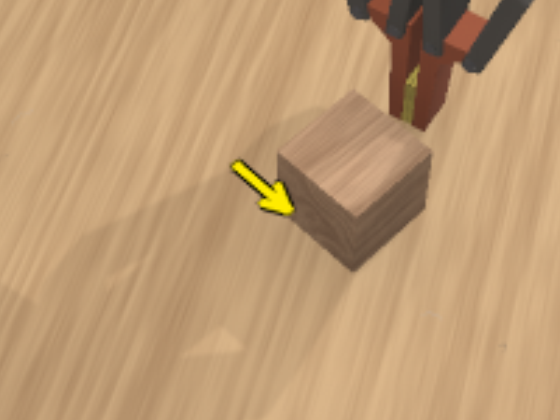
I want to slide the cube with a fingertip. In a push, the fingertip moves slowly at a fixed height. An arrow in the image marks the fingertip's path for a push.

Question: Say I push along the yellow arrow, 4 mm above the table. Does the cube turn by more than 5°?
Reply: Yes.
